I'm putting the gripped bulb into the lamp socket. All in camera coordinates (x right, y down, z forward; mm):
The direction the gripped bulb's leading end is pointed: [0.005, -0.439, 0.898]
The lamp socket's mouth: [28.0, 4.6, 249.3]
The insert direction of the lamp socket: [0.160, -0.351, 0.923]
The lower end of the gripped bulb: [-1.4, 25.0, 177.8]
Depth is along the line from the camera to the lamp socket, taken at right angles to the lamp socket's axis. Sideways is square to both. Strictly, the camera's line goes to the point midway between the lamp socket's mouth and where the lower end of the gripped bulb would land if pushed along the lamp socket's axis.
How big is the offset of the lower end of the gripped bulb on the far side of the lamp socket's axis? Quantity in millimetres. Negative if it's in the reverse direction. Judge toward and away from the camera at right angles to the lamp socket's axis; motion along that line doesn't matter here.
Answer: -2.9
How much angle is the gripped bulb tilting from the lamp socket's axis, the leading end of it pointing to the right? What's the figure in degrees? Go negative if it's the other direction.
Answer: -9.7
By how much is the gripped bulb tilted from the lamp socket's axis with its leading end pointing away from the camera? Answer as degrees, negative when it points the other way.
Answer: -3.4
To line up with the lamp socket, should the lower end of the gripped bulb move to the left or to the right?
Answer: right
